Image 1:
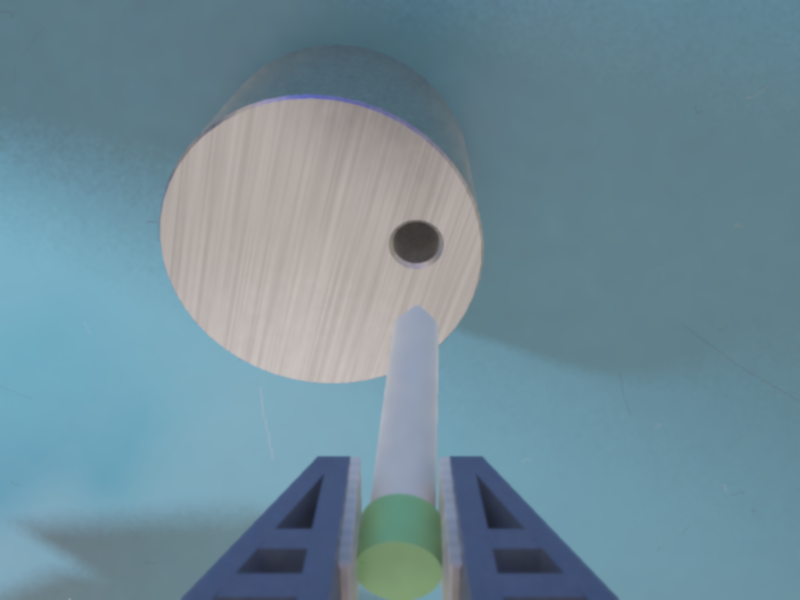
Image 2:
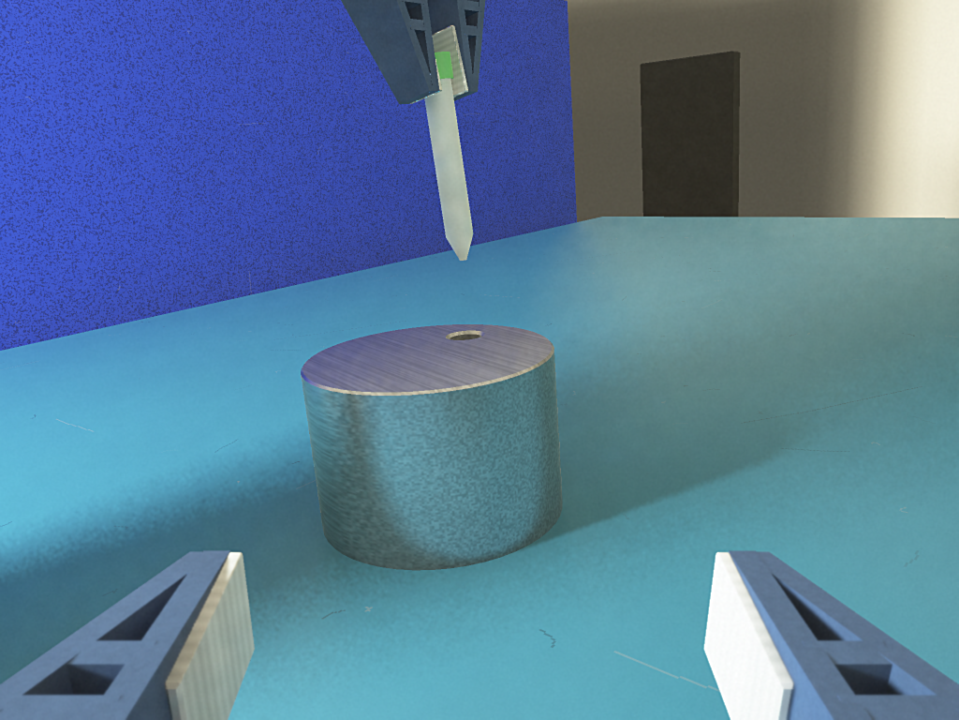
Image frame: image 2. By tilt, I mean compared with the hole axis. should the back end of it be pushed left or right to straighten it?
right
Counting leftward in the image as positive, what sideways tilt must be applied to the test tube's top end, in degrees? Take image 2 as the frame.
-4°
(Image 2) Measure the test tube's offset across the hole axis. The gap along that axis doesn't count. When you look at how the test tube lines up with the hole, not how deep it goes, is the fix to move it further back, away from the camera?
Yes
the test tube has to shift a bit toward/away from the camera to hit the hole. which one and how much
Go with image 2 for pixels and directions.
away, 1.1 mm
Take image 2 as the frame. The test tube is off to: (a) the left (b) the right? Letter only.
b
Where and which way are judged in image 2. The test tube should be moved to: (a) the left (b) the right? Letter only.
a
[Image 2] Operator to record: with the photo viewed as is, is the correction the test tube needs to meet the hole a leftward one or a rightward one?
Leftward
